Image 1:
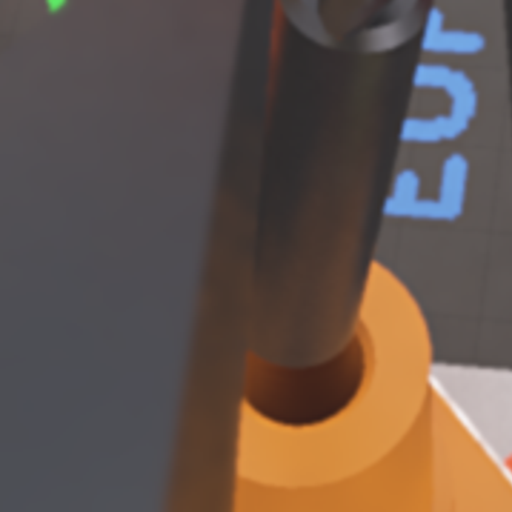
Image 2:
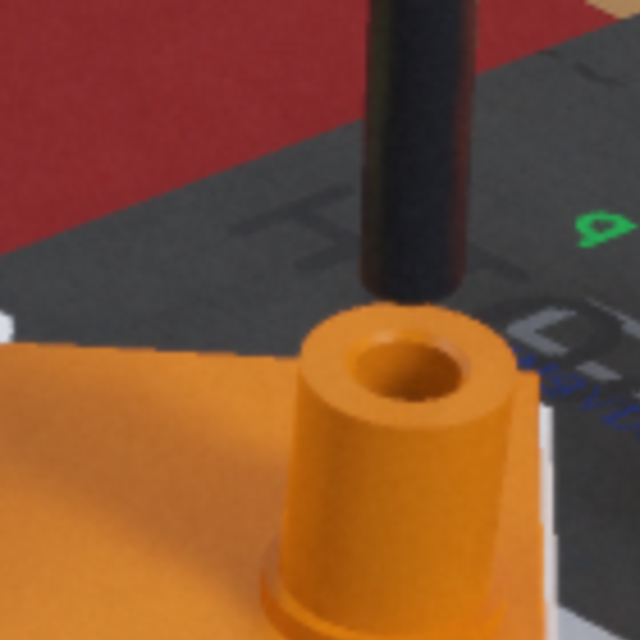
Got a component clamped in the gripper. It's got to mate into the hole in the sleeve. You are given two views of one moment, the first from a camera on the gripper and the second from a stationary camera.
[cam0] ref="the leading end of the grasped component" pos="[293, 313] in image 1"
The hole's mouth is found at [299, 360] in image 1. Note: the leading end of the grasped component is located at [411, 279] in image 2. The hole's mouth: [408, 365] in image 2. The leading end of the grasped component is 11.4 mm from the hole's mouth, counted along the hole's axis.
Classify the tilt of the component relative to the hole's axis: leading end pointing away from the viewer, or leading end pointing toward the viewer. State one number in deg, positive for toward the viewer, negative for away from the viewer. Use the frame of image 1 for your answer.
+1
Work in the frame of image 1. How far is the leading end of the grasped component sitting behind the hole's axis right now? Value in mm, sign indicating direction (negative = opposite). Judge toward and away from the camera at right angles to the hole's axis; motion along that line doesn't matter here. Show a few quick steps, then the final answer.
Image 1: leading end at [293, 313], hole at [299, 360]
Image 2: leading end at [411, 279], hole at [408, 365]
Let g be the gap along the axis, d the offset away from image 1's camera, and s the offset to the right in image 1
s ≈ -0.1 mm
In image 1 it looks 4.2 mm out along the axis: 0.44 g + 0.9 d = 4.2
In image 2 it looks 9.6 mm out along the axis: 0.82 g - 0.24 d - 0.51 s = 9.6
Solving: g = 11.4 mm, d = -0.9 mm
So: -0.9
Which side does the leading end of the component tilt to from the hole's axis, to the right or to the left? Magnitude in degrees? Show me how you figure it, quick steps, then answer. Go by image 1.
Leading end at [293, 313]
30 mm back along its center line: [327, 132]
If it were straight, that would be at [272, 141]
The difference has a component of 56.3 px to the right
At about 12.31 px/mm, that's 56.3 / 12.31 = 4.6 mm
Its tail end leans asin(4.6 / 30) = 9° that way, so its leading end points to the left
So: Left, 9°
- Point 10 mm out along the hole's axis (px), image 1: [293, 311]
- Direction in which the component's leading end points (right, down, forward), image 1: [-0.12, 0.67, 0.73]
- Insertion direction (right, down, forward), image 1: [0.03, 0.65, 0.76]
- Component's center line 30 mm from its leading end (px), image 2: [420, 71]
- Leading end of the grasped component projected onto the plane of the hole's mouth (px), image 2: [402, 362]
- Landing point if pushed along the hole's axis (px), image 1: [299, 369]
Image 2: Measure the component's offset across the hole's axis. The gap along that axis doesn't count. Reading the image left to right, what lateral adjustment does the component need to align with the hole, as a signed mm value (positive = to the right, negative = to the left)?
+0.8 mm
